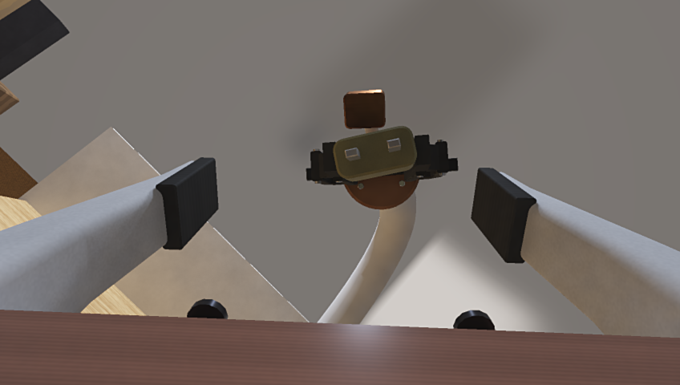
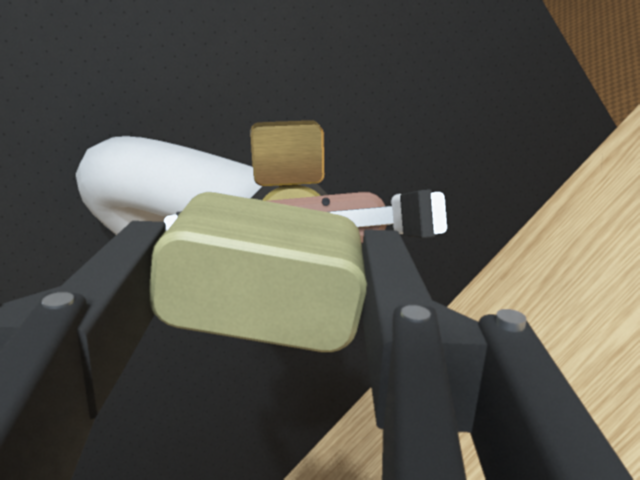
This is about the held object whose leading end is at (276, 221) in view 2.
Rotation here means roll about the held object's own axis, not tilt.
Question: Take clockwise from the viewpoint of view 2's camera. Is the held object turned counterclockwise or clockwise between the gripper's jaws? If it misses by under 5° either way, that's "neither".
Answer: Clockwise
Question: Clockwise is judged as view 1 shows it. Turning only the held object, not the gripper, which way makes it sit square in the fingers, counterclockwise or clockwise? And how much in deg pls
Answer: Clockwise, 8.2°
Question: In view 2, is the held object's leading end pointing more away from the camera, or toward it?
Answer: Away
